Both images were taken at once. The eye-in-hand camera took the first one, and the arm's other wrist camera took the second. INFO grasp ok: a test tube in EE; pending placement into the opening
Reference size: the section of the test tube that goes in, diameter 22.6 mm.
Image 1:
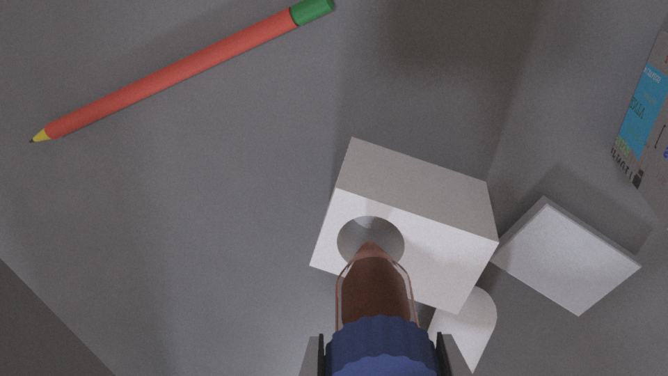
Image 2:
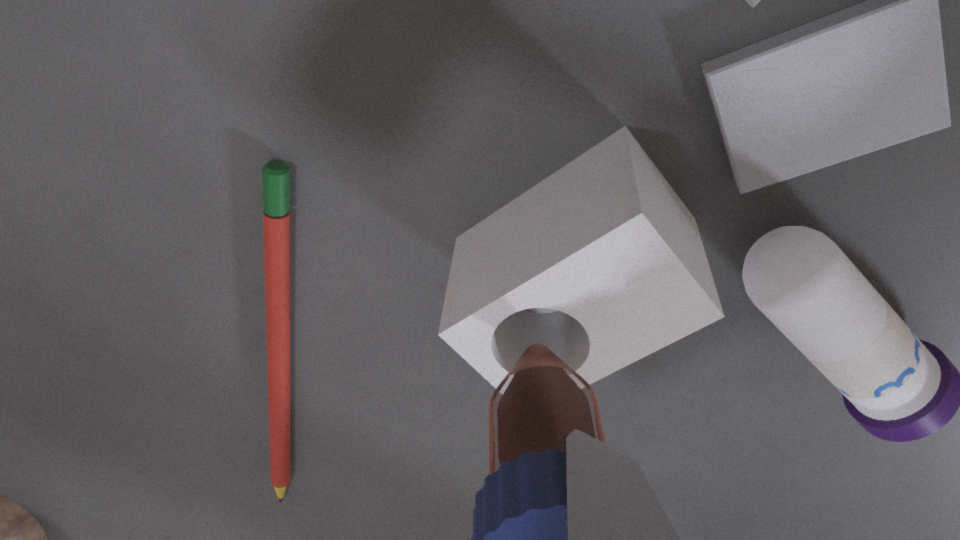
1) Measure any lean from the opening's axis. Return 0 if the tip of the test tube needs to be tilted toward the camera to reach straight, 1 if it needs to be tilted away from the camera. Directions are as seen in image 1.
0

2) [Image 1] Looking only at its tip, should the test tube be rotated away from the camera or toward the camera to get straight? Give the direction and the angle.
Toward the camera, 1.7°

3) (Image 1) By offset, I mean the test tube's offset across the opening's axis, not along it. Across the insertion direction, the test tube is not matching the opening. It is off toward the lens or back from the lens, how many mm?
Toward the lens, 1 mm.

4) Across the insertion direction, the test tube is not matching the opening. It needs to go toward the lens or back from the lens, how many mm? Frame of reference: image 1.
Back from the lens, 1 mm.

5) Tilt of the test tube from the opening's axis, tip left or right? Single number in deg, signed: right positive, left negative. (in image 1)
-8.3
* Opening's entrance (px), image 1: (370, 244)
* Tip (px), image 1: (369, 248)
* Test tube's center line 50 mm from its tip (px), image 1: (380, 364)
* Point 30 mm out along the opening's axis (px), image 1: (360, 304)
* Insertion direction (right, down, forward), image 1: [0.15, -0.48, 0.86]
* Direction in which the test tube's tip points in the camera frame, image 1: [0.00, -0.48, 0.88]
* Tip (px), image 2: (537, 353)
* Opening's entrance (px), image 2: (540, 346)
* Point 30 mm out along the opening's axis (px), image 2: (538, 444)
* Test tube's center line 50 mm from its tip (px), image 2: (554, 520)
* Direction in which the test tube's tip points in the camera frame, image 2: [0.00, -0.48, 0.88]
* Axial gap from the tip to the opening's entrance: 3 mm
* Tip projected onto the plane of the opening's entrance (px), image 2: (537, 344)
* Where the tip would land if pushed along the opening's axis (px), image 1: (370, 242)

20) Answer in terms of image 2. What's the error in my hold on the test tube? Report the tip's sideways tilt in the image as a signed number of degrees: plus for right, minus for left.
-4.2°

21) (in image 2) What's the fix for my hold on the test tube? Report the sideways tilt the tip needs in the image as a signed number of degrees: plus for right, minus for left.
4.2°

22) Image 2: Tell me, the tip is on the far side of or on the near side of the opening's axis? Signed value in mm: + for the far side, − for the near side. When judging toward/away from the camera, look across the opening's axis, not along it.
0

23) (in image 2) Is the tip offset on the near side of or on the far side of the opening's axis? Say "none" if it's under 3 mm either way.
none
